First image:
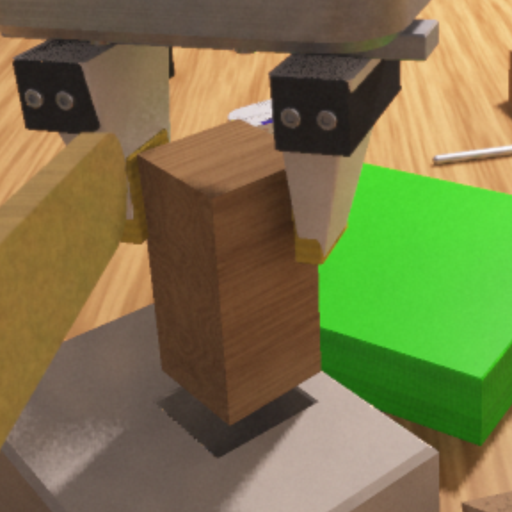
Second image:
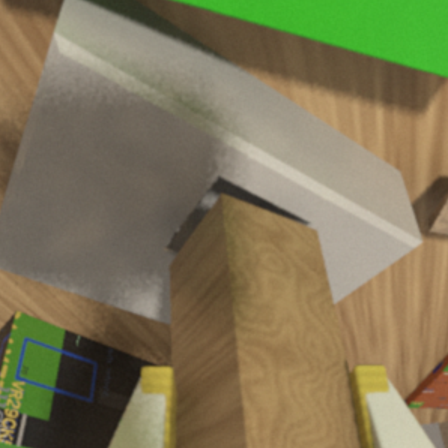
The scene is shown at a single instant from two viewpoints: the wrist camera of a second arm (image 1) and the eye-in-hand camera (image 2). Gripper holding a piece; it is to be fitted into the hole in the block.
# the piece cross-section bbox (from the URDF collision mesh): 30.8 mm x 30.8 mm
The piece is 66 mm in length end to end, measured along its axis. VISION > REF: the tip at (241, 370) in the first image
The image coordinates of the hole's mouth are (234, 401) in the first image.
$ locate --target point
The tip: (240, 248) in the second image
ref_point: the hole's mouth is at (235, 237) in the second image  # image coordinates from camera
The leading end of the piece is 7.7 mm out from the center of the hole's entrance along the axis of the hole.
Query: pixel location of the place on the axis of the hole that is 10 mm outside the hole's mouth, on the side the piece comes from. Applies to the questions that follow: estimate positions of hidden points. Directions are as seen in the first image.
(231, 370)

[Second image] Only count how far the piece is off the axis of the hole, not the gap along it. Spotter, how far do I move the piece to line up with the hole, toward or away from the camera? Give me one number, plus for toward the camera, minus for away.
-3.4 mm

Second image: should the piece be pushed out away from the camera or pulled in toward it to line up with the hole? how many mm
pushed out away from the camera, 3.4 mm

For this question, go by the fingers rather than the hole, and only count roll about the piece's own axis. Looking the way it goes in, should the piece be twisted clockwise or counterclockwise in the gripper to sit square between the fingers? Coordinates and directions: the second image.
It should be twisted counterclockwise in the gripper.

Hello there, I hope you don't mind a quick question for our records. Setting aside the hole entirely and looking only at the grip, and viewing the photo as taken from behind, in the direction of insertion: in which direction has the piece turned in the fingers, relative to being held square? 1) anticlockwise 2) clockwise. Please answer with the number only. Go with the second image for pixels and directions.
2

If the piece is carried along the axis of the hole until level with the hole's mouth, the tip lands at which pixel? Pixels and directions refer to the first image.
(243, 393)

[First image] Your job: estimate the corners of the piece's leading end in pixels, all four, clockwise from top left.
(161, 370), (251, 323), (320, 371), (229, 425)

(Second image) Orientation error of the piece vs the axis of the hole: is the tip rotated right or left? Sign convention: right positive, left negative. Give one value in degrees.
-3

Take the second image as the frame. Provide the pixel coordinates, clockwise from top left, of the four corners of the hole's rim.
(219, 178), (309, 224), (246, 282), (165, 249)

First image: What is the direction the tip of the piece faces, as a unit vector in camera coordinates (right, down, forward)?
[-0.02, 0.89, 0.46]

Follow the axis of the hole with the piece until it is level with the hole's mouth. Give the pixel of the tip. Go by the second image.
(239, 229)

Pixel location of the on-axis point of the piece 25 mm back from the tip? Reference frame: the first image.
(236, 294)

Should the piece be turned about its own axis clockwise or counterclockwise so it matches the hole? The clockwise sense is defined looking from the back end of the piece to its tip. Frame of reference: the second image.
clockwise

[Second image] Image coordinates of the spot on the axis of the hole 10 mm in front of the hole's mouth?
(236, 262)

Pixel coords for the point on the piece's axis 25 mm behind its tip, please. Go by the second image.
(249, 321)

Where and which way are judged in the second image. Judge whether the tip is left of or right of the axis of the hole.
right

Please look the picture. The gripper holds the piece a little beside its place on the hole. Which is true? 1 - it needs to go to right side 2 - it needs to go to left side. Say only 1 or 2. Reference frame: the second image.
2

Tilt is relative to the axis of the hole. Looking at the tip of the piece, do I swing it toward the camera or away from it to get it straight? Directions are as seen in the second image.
Away

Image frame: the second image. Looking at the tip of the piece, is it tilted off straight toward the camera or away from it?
Toward
